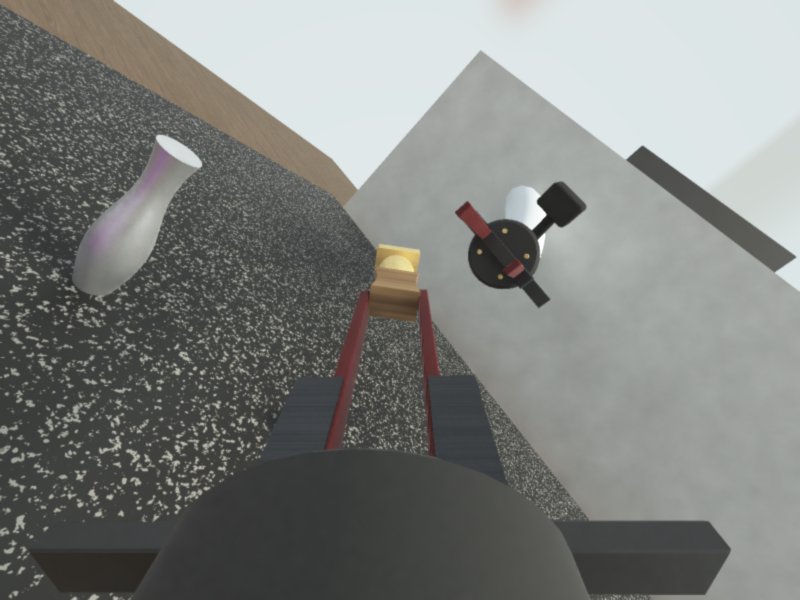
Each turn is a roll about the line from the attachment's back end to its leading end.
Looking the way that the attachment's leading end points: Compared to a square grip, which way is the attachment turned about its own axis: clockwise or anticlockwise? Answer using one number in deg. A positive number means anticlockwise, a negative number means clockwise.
-9.9
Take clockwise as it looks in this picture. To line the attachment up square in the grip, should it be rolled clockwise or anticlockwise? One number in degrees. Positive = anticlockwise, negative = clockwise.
9.9
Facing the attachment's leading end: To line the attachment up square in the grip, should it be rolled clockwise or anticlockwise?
Clockwise
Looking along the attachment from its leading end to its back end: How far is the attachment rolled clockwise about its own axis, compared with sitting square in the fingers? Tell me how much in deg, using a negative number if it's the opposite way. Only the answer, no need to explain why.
-9.9
